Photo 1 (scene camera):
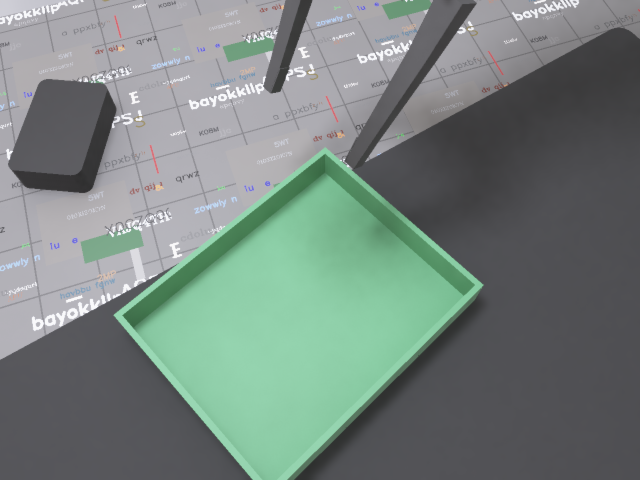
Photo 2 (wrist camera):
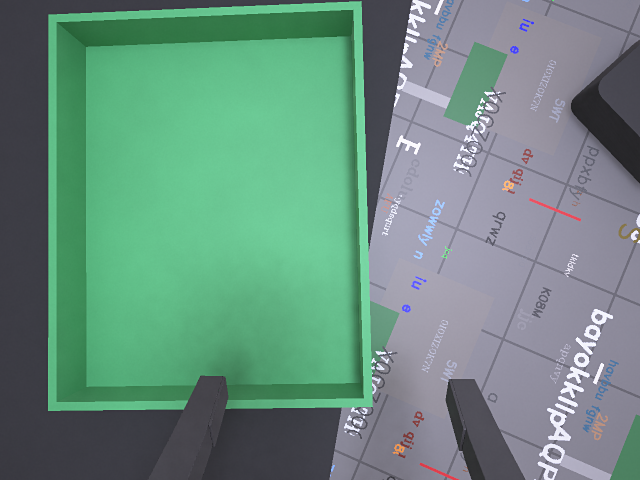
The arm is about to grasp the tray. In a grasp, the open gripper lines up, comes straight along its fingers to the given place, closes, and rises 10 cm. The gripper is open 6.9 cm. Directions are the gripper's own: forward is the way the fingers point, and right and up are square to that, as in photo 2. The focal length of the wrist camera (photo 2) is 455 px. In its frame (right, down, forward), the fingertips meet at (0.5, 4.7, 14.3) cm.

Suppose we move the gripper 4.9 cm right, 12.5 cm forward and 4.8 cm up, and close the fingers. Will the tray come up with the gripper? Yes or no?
No
